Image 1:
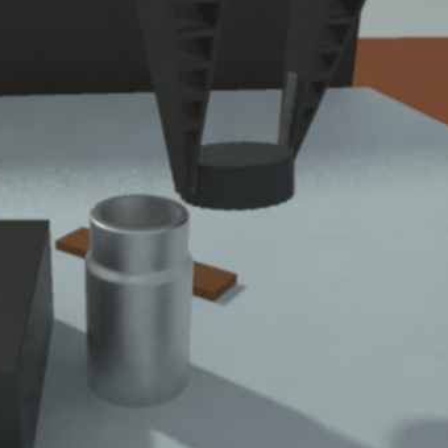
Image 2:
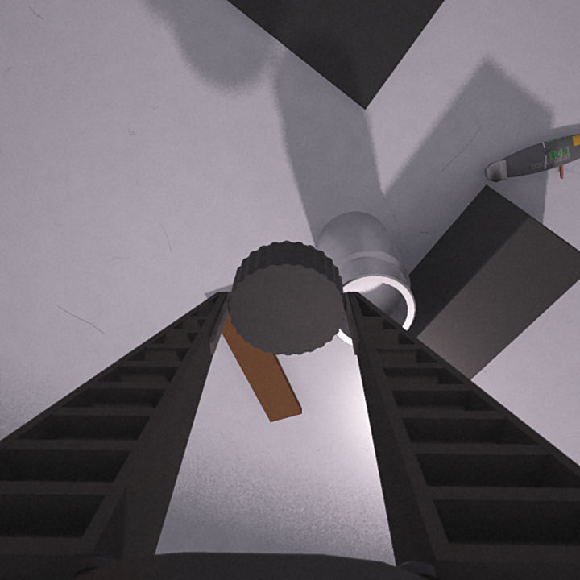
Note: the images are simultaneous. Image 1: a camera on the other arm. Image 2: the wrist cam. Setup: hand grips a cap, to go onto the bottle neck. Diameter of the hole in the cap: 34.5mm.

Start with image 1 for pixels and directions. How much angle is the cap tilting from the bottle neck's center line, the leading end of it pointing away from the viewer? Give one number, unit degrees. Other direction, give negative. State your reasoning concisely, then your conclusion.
Leading end at (236, 194)
10 mm back along its center line: (236, 166)
If it were straight, that would be at (238, 166)
The difference has a component of 0.9 px away from the viewer
At about 0.96 px/mm, that's 0.9 / 0.96 = 0.9 mm
Its tail end leans asin(0.9 / 10) = 5° that way, so its leading end points toward the viewer
=> -5
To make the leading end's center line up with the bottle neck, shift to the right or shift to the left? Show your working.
Leading end at (236, 194), bottle neck at (139, 211)
Gap along the axis ≈ 3.8 mm
Pushed straight on, it lands at (236, 204)
Its miss has a component of 96.5 px to the right
Scale that way ≈ 2.91 px/mm
Offset = 96.5 / 2.91 = 33.2 mm
=> left
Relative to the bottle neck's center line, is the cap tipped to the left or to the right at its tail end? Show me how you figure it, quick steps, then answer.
Leading end at (236, 194)
10 mm back along its center line: (236, 166)
If it were straight, that would be at (238, 166)
The difference has a component of 2.3 px to the left
At about 2.93 px/mm, that's 2.3 / 2.93 = 0.8 mm
Its tail end leans asin(0.8 / 10) = 5° that way, so its leading end points to the right
=> left
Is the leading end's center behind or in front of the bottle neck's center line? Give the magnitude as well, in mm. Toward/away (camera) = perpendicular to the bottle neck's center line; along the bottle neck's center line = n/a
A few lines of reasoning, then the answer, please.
Image 1: leading end at (236, 194), bottle neck at (139, 211)
Image 2: leading end at (287, 288), bottle neck at (371, 313)
Let g be the gap along the axis, d the offset away from image 1's camera, and s the offset to the right in image 1
s ≈ 33.1 mm
In image 1 it looks 6.4 mm out along the axis: 0.92 g + 0.38 d - 0.03 s = 6.4
In image 2 it looks -26.6 mm across the axis (right is positive): -0.83 d - 0.55 s = -26.6
Solving: g = 3.9 mm, d = 10.1 mm
=> 10.1 mm behind
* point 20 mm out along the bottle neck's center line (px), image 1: (139, 155)
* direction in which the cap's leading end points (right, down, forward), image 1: [0.05, 0.96, 0.28]
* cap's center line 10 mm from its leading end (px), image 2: (287, 305)
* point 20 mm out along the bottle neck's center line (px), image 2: (379, 344)
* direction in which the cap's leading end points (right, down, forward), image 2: [0.02, -0.58, 0.81]
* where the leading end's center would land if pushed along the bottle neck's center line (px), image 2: (288, 283)
